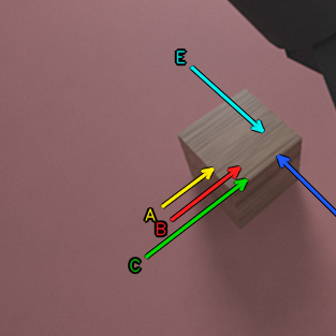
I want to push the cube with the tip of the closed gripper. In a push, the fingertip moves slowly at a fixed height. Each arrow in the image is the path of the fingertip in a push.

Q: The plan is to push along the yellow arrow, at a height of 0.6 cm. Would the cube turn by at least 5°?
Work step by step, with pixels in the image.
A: The push goes from [162, 206] to [212, 169].
In the image, it goes mostly right.
The center of mass is at [242, 158]. Projected to the push's height, it's at [244, 172].
The push's line passes above the center of mass.
Pushing right, above the center of mass, turns it clockwise.
Answer: Yes
